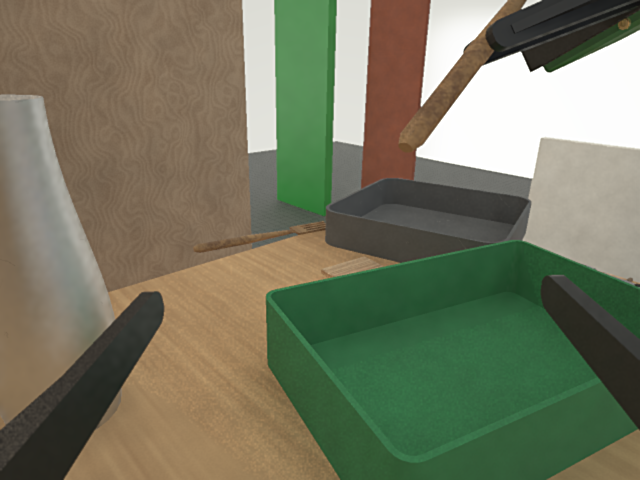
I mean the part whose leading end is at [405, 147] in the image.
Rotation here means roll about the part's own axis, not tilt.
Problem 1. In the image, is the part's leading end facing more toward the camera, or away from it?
Toward
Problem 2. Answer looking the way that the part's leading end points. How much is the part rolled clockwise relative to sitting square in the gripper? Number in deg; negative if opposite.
-14
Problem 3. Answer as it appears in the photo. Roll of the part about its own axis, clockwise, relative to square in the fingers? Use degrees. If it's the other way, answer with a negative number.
14
